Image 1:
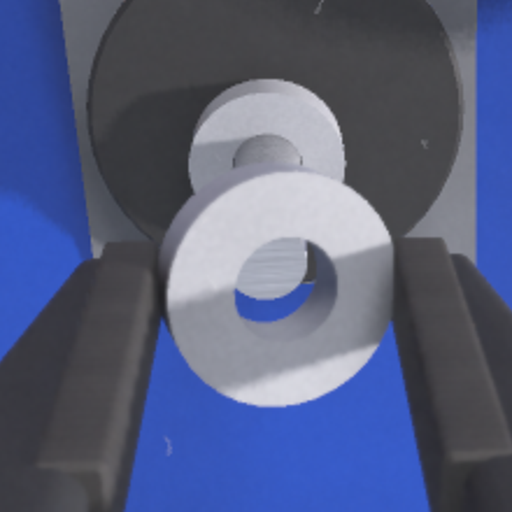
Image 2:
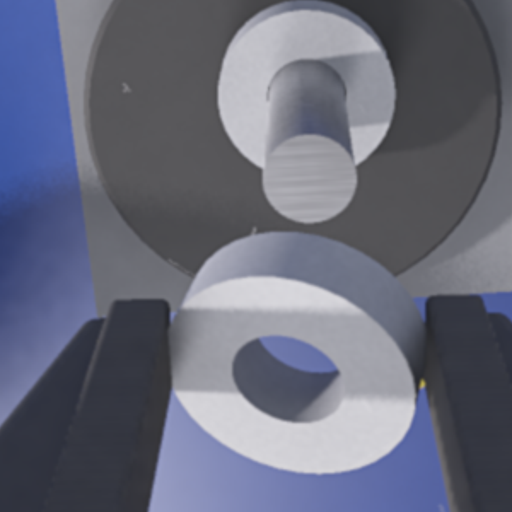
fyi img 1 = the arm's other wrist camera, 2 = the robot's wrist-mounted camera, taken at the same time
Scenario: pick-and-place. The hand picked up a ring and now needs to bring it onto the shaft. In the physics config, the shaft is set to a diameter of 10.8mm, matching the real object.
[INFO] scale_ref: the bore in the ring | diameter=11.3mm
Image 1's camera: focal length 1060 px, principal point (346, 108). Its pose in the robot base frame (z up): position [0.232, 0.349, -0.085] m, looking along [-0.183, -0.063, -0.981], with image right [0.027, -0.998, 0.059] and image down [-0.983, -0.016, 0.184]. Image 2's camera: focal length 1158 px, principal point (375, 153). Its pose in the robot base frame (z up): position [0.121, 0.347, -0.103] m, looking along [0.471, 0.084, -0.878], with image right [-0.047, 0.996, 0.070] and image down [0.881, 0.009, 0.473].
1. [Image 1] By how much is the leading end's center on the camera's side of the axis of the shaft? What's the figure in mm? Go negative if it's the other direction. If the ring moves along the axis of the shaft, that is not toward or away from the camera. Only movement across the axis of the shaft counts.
9.1
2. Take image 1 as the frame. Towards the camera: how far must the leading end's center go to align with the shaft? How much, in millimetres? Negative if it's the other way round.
-9.1
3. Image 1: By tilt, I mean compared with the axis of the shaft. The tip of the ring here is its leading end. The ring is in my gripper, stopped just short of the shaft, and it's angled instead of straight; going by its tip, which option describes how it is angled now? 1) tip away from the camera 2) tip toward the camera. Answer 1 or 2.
1
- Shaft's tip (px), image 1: (266, 263)
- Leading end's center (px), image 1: (268, 272)
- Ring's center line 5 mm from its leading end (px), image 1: (280, 284)
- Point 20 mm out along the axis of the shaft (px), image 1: (264, 346)
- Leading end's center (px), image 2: (307, 330)
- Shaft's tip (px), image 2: (309, 179)
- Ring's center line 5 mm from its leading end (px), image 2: (294, 363)
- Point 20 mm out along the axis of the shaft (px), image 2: (312, 250)
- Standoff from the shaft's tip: 19.5 mm
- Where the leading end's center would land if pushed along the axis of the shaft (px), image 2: (306, 251)
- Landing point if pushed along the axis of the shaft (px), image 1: (269, 199)
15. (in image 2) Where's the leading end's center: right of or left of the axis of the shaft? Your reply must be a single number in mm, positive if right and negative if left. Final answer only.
-0.7
